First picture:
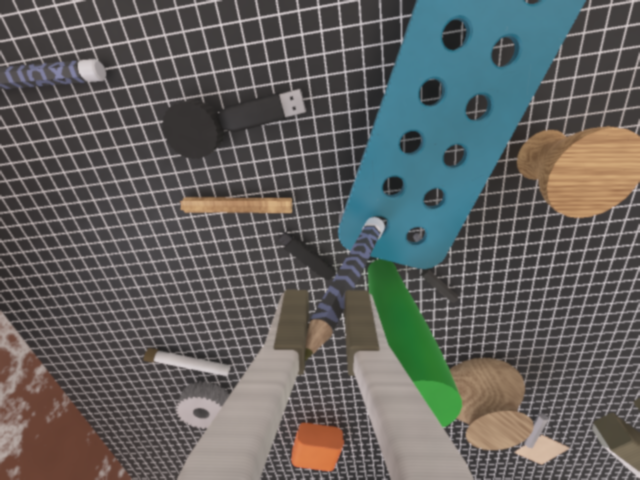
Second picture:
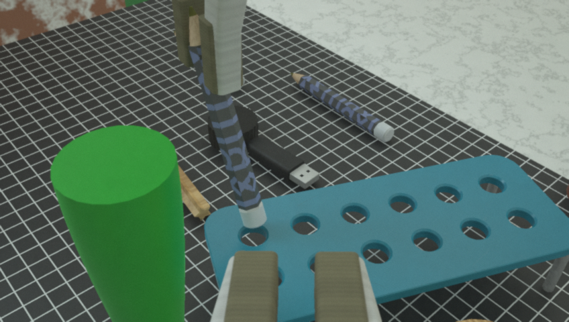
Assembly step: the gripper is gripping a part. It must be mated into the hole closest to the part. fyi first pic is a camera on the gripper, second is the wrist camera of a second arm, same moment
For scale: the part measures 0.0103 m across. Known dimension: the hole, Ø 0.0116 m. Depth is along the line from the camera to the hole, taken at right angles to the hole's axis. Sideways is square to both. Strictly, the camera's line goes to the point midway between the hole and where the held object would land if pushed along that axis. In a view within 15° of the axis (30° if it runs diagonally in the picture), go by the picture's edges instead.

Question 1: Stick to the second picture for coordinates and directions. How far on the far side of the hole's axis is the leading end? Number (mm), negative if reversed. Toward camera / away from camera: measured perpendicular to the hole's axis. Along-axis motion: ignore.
3.1
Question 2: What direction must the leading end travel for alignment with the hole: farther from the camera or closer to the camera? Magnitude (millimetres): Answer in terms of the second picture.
3.1 mm closer
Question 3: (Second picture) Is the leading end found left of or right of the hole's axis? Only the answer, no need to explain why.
right
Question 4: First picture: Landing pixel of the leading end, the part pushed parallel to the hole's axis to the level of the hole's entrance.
[374, 222]
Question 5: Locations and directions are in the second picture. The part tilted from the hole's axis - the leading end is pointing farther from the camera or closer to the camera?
closer
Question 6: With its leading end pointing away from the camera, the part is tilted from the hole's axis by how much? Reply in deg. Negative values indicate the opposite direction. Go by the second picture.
-17
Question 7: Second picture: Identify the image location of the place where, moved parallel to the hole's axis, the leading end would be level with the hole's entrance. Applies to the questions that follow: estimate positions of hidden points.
[255, 229]
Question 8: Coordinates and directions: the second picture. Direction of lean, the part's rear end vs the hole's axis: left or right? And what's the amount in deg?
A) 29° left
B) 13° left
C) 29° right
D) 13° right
B
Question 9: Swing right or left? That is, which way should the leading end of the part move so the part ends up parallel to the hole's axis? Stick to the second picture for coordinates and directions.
left
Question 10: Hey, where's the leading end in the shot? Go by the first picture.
[375, 225]
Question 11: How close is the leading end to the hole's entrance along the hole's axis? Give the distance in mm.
3.9 mm
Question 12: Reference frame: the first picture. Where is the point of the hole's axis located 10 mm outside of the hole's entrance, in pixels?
[380, 234]
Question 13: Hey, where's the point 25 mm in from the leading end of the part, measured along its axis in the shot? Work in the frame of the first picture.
[363, 248]
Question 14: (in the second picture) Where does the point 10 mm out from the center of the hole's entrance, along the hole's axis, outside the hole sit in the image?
[252, 218]
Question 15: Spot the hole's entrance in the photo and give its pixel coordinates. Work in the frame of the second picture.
[253, 234]
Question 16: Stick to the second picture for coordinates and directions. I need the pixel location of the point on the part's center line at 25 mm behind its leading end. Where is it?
[240, 171]
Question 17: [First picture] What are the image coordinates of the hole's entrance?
[377, 226]
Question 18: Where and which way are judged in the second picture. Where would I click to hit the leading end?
[255, 223]
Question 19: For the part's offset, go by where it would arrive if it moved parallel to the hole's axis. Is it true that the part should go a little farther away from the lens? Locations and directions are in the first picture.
Yes
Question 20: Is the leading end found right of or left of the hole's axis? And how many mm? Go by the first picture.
1.1 mm left
